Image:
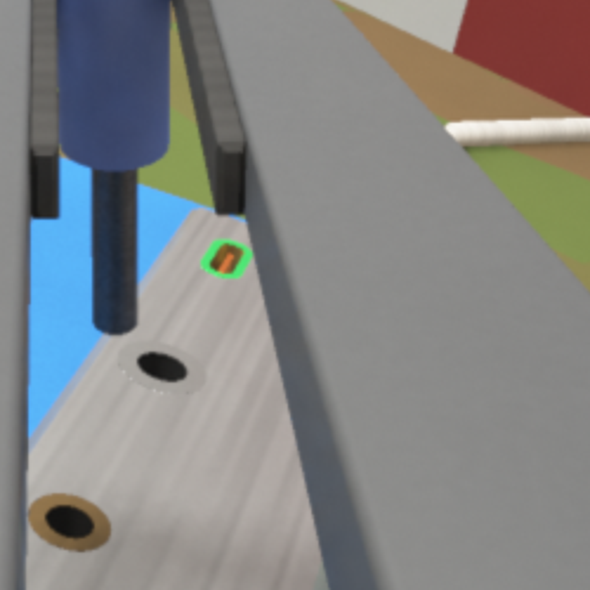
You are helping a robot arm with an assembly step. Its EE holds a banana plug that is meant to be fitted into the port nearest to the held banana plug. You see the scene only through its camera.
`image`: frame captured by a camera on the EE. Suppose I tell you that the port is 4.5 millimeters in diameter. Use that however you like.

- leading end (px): (115, 326)
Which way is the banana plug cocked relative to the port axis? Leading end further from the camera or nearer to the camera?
further
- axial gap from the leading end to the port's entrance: 20 mm
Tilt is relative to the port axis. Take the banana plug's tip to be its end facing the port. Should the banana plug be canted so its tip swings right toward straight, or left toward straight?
Left
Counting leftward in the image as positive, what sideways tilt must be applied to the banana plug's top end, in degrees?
-11°
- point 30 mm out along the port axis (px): (138, 225)
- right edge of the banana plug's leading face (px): (131, 328)
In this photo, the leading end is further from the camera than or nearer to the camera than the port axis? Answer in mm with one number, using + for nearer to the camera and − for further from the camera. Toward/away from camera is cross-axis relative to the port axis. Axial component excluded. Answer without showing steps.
1
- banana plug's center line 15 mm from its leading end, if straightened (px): (151, 170)
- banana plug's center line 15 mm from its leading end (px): (114, 175)
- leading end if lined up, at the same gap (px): (115, 323)
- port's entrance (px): (69, 521)
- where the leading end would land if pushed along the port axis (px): (69, 525)
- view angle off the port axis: 54°
